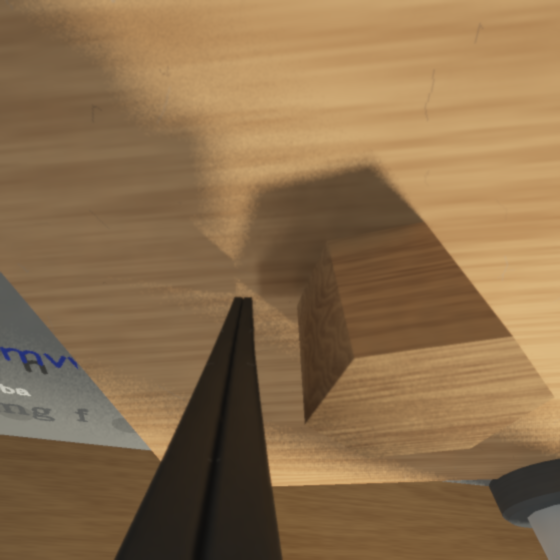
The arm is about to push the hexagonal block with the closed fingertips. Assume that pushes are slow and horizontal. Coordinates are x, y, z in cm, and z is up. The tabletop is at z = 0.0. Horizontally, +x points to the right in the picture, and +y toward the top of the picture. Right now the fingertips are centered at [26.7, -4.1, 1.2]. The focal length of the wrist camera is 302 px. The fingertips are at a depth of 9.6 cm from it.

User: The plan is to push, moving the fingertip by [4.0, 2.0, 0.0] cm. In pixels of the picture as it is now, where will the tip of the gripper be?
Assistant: [385, 260]

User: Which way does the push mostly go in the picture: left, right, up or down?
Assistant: right

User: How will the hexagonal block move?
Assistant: It slides, and turns clockwise by about 25° (seen from above).

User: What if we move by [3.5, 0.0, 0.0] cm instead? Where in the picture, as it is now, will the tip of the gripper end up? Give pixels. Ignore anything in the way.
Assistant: [355, 310]

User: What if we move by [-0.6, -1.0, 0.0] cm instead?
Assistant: [228, 332]

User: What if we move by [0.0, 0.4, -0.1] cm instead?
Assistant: [244, 299]
